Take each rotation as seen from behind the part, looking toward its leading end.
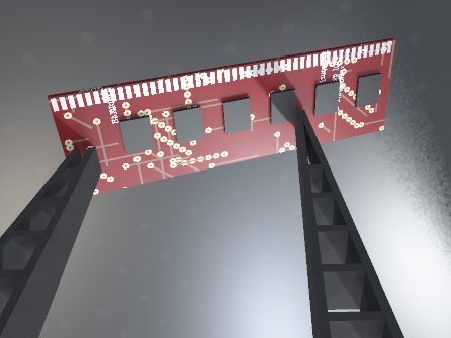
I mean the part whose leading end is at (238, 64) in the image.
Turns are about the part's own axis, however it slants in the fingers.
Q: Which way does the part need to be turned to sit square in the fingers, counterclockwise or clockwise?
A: Counterclockwise
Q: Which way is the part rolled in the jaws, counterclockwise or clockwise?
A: Clockwise
